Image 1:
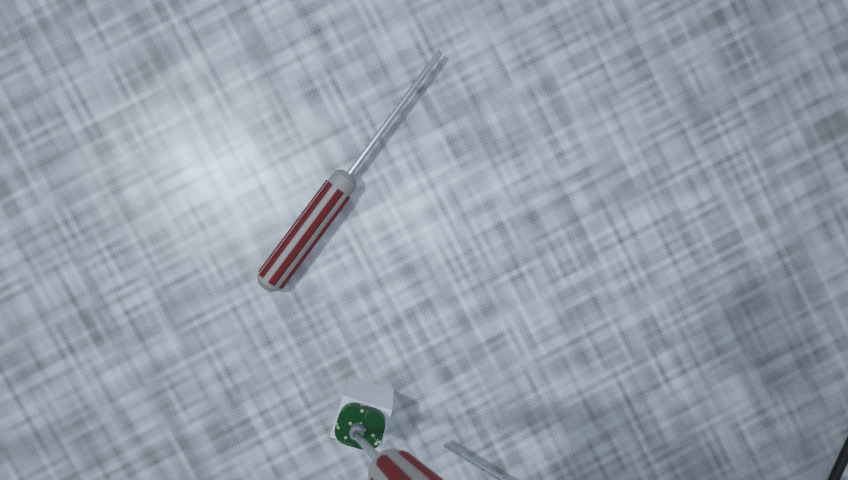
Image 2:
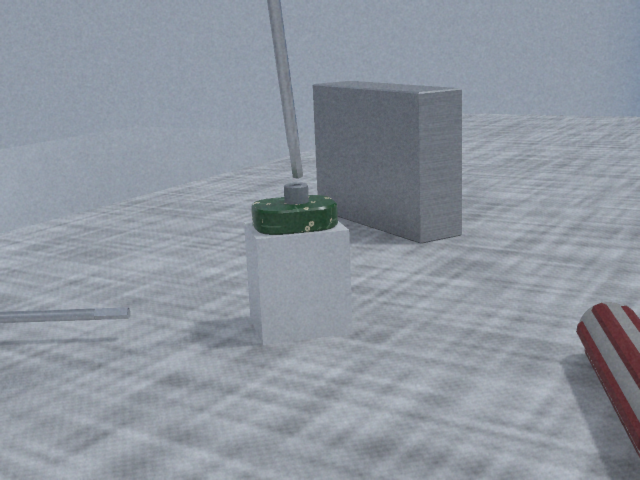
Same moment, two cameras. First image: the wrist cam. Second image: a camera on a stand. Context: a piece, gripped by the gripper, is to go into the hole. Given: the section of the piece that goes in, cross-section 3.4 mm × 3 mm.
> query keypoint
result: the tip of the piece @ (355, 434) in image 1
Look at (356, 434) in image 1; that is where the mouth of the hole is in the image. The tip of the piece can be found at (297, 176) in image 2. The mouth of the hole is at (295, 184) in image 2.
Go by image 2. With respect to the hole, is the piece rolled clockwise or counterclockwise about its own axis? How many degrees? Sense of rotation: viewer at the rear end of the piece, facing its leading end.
Unclear from this view: probably between 4.0 degrees clockwise and 29.0 degrees counterclockwise. I'd look again from closer, or from another side.
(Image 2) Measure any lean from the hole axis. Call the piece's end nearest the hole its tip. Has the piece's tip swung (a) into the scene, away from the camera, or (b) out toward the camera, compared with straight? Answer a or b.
a
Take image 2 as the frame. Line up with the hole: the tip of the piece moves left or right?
left
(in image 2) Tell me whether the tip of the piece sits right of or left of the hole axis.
right
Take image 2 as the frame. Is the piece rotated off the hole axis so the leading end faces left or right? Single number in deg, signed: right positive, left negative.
4.4
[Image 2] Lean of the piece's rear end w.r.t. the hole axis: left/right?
left
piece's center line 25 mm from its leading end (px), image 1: (362, 442)
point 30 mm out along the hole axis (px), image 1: (349, 463)
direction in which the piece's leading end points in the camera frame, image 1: [-0.26, 0.22, 0.94]
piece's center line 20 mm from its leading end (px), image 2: (289, 113)
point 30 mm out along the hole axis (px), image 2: (290, 79)
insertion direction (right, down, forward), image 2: [0.04, 0.97, 0.26]
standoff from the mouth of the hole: 2.5 mm
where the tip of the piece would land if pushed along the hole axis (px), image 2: (298, 184)
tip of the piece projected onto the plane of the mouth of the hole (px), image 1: (355, 432)
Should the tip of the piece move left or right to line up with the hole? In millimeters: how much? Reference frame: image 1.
0.5 mm right
